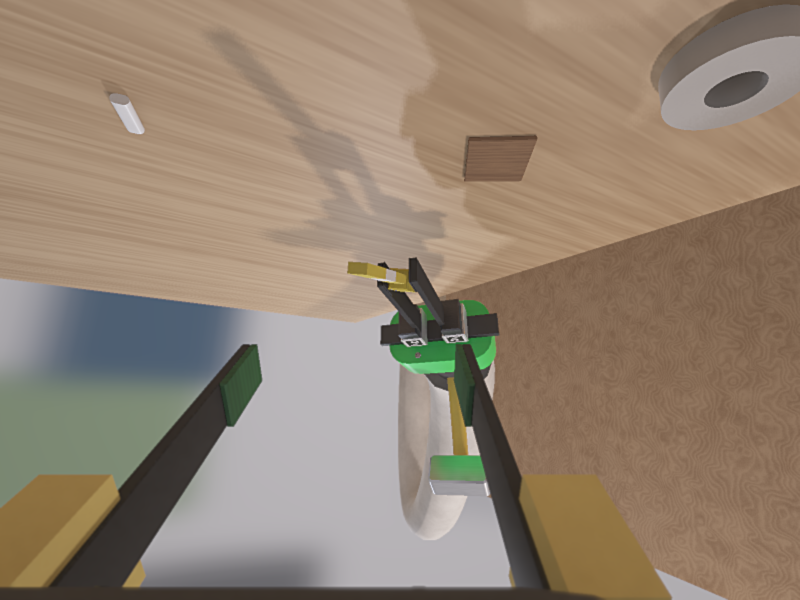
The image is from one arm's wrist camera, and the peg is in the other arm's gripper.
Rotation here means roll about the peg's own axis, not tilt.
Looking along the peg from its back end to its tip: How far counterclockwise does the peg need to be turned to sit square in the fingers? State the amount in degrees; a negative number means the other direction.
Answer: -12
